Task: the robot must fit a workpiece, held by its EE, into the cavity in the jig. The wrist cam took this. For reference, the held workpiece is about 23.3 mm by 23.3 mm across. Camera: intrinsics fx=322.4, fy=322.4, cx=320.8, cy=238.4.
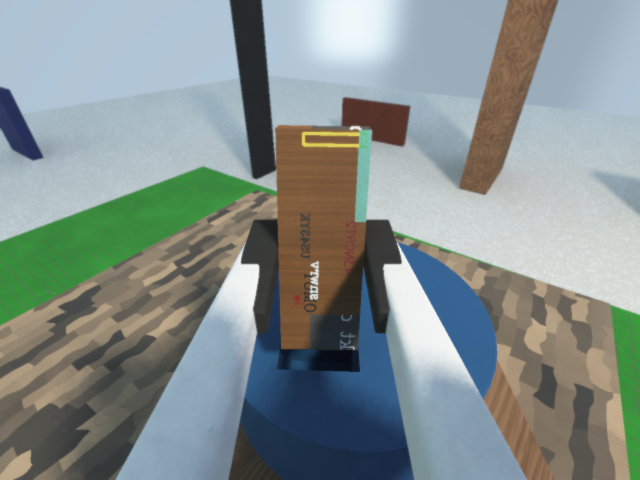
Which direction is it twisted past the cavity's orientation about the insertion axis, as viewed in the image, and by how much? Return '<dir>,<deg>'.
counterclockwise,2

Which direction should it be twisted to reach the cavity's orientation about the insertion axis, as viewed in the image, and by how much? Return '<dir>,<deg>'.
clockwise,2

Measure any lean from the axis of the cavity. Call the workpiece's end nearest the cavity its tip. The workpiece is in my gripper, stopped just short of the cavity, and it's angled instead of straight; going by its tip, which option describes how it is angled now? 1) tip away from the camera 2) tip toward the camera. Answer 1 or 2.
2

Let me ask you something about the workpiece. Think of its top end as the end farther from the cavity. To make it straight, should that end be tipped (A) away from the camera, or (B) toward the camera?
B

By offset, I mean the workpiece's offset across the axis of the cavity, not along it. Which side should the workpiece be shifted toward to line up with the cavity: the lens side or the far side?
the far side

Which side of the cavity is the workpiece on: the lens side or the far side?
the lens side
